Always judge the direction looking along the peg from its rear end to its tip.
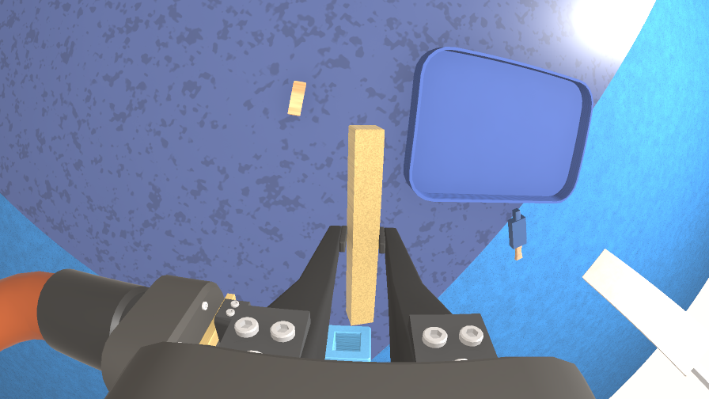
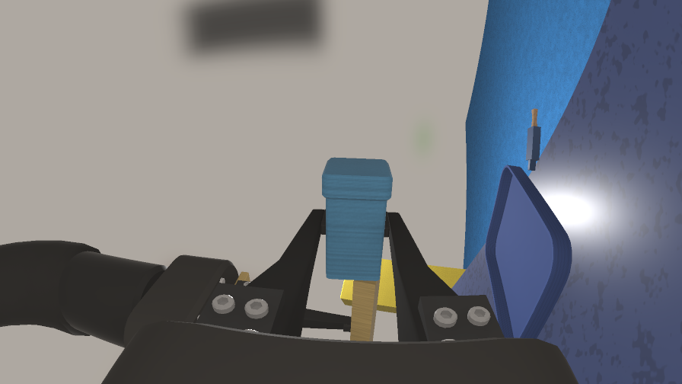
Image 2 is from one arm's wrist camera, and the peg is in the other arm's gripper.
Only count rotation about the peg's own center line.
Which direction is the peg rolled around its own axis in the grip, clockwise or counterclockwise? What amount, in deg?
counterclockwise, 16 degrees
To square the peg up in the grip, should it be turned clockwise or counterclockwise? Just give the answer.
clockwise
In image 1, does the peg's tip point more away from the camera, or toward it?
away
